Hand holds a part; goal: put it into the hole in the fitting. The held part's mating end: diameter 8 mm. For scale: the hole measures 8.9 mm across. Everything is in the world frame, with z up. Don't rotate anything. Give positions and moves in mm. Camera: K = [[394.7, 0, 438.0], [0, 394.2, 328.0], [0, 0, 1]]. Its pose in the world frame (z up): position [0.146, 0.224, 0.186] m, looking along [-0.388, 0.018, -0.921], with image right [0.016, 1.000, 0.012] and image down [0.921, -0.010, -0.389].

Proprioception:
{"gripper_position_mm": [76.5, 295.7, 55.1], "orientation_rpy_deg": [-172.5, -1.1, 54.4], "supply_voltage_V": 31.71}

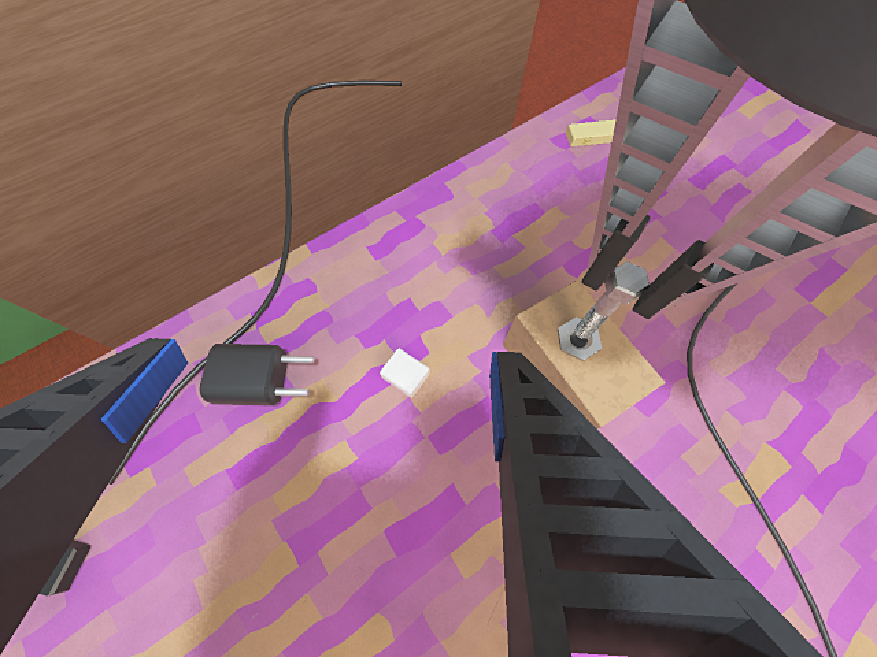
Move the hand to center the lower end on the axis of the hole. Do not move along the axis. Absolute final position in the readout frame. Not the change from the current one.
[78.0, 295.7, 55.1]
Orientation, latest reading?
[-172.5, -1.1, 54.4]
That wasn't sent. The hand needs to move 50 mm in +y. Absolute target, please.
[76.5, 345.7, 55.1]
